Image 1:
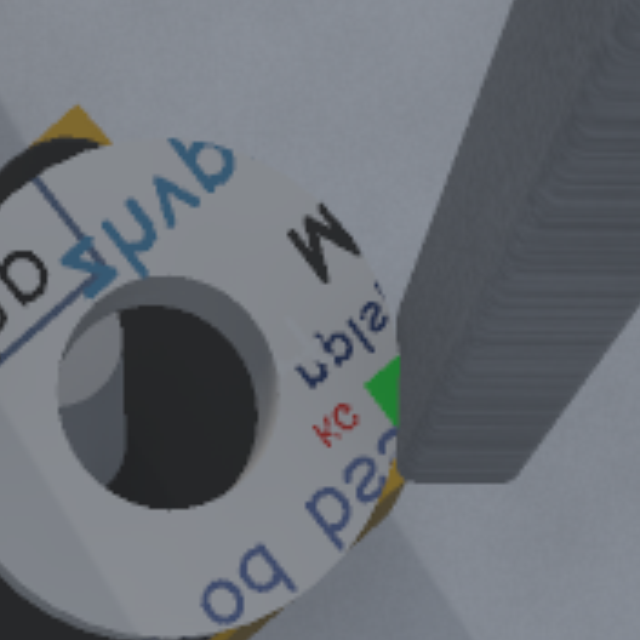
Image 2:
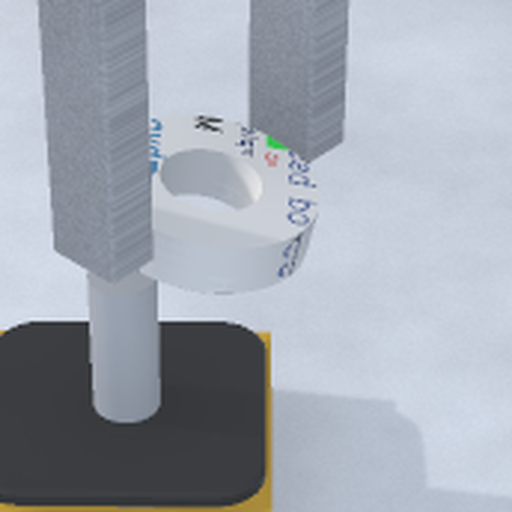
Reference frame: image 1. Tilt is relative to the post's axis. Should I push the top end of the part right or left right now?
Left
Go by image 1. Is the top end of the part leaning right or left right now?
Right
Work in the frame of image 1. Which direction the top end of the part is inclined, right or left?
It is inclined to the right.
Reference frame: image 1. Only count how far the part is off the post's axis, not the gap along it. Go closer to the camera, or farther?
Farther.
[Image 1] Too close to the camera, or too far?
Too close.
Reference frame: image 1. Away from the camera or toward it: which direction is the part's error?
Toward the camera.
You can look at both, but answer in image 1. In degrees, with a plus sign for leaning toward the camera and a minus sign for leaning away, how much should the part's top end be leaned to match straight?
-9.8°
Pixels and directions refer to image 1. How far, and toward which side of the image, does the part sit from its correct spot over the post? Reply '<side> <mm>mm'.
right 9.4mm
